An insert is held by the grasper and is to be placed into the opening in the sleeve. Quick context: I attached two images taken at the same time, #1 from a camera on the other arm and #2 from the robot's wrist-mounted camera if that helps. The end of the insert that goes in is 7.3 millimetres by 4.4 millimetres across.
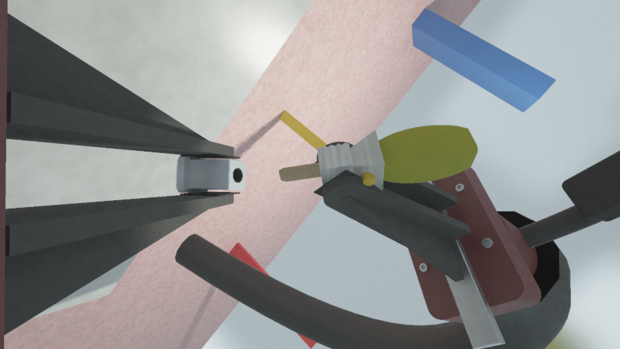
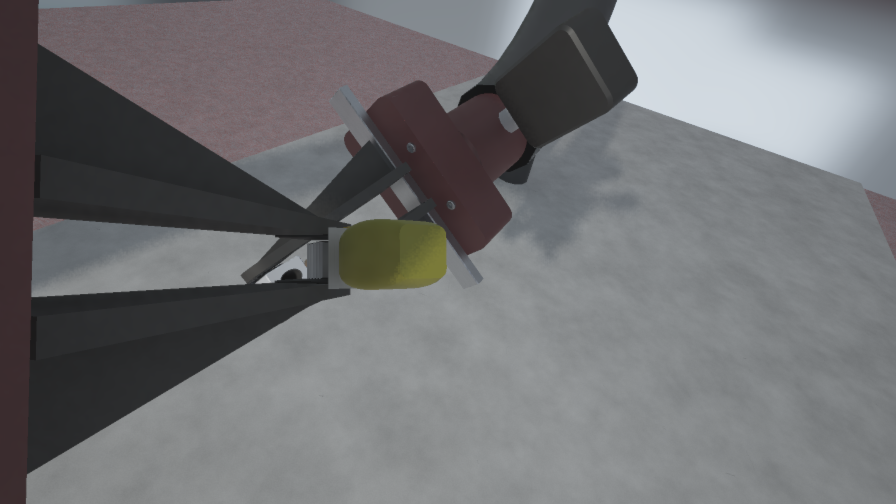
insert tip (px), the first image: [280, 175]
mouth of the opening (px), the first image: [237, 175]
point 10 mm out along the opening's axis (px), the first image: [260, 175]
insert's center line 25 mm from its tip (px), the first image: [343, 166]
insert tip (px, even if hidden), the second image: [313, 263]
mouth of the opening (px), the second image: [291, 277]
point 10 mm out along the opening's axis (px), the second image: [300, 271]
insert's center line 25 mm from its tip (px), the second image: [340, 260]
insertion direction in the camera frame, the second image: [-0.59, 0.26, 0.76]
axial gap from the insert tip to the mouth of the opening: 19.2 mm
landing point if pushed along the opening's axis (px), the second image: [295, 275]
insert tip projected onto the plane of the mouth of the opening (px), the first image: [236, 175]
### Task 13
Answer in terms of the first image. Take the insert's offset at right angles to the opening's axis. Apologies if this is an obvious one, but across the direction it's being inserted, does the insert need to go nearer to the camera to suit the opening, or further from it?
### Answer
further
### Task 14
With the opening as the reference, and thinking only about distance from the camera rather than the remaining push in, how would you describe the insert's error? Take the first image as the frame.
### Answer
Closer to the camera than the target
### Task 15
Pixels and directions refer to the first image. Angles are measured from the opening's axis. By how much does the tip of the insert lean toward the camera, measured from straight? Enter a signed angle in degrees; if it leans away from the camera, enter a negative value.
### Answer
9°
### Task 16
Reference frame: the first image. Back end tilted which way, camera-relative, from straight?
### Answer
Away from the camera.
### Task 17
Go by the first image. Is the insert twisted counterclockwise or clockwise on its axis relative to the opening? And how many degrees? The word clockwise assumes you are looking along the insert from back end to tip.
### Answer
32 degrees clockwise
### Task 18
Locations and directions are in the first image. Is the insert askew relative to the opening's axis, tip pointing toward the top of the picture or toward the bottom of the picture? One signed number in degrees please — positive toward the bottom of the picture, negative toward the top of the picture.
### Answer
9
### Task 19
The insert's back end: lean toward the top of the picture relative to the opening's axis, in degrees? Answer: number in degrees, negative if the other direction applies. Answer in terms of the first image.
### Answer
9
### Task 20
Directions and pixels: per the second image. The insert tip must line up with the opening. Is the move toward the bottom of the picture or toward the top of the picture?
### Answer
down
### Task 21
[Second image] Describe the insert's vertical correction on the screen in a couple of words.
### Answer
Move it down
